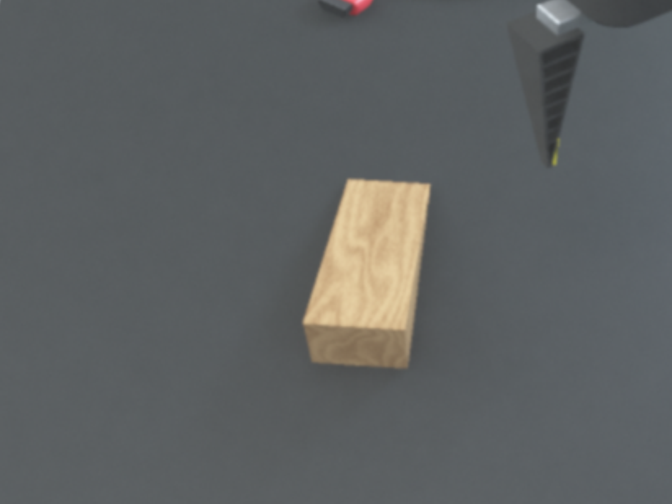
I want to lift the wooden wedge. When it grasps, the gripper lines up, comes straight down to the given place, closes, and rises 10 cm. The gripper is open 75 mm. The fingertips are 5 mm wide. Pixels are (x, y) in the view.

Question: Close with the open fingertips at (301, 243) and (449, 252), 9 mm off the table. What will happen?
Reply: It's held firmly, and lifts cleanly.
